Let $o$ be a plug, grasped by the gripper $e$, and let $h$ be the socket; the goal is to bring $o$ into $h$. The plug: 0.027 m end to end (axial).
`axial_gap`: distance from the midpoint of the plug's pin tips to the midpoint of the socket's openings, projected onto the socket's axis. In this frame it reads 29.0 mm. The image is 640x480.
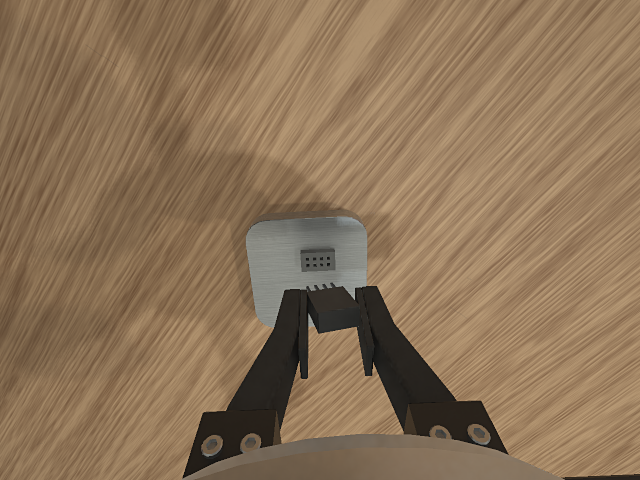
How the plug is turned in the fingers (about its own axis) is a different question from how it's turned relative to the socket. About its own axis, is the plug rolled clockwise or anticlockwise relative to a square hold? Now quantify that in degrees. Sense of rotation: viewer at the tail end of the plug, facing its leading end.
anticlockwise, 0.9°

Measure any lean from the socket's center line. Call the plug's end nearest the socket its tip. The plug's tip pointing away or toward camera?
away

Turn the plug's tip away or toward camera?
toward

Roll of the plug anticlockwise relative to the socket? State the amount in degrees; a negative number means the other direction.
-0.6

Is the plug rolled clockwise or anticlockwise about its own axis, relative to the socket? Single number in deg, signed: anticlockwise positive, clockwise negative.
-0.6

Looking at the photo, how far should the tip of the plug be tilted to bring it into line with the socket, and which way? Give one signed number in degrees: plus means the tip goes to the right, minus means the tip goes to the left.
13.5°

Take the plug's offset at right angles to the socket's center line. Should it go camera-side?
No.

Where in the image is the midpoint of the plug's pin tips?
(319, 289)

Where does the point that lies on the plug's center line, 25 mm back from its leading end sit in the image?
(337, 317)

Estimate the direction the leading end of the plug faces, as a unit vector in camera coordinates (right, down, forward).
[-0.25, -0.24, 0.94]

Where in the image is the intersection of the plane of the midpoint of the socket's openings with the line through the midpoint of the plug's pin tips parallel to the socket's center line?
(318, 259)
